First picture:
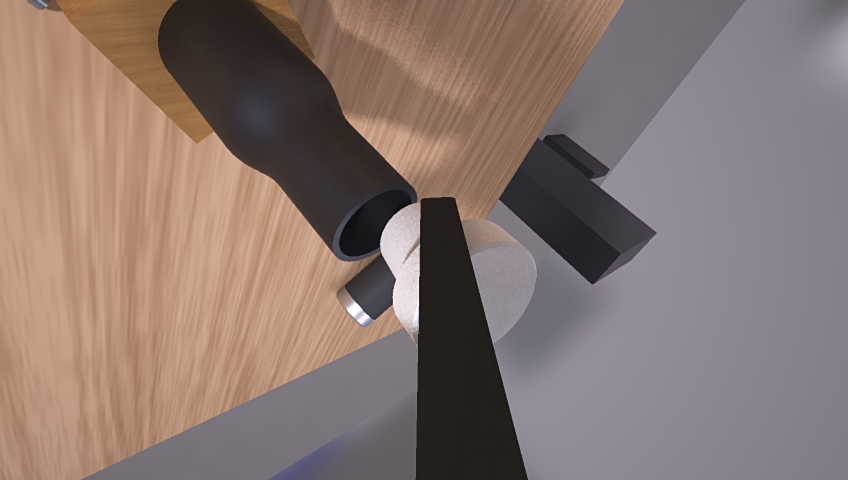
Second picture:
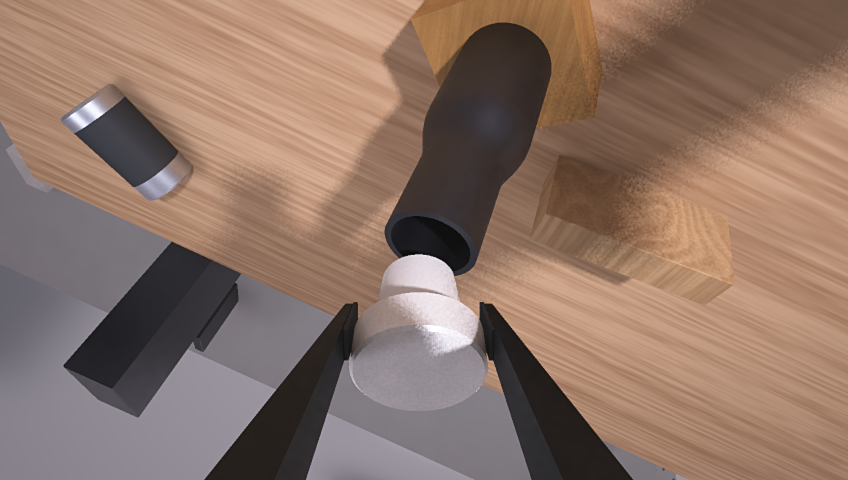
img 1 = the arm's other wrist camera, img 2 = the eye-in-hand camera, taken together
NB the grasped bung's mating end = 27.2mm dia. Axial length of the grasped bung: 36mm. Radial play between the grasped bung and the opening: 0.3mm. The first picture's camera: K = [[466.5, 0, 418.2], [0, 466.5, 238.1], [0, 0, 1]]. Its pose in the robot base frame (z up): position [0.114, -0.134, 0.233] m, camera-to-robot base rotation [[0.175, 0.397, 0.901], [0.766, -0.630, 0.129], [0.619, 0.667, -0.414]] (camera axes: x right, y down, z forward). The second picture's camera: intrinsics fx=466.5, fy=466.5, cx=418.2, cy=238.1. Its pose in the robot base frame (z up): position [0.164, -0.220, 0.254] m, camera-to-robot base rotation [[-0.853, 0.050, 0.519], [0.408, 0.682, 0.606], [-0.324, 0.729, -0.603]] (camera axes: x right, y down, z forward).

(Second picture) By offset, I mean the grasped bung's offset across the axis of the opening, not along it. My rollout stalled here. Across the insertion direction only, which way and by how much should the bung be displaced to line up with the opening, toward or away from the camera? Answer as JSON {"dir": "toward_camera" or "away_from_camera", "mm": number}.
{"dir": "toward_camera", "mm": 8}

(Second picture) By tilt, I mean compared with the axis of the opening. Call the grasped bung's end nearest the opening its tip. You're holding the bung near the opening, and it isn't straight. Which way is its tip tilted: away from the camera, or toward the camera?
away

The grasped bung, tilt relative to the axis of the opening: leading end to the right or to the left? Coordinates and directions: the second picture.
Left

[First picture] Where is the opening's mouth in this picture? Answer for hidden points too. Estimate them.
[376, 224]

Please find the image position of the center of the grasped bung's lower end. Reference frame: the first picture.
[415, 236]

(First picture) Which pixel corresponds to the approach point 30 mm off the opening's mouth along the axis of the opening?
[437, 292]

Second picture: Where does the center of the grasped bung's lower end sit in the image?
[418, 282]

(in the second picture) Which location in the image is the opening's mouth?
[429, 245]

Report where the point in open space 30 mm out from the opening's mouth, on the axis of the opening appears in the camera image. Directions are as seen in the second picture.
[398, 321]

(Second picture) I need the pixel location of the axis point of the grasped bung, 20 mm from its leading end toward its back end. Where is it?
[418, 328]

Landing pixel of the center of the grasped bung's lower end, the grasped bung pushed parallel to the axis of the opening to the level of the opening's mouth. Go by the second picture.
[427, 259]

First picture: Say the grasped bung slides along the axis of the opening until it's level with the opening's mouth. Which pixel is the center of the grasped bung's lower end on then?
[396, 216]

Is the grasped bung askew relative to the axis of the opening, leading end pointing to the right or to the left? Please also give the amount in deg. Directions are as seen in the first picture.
1° right
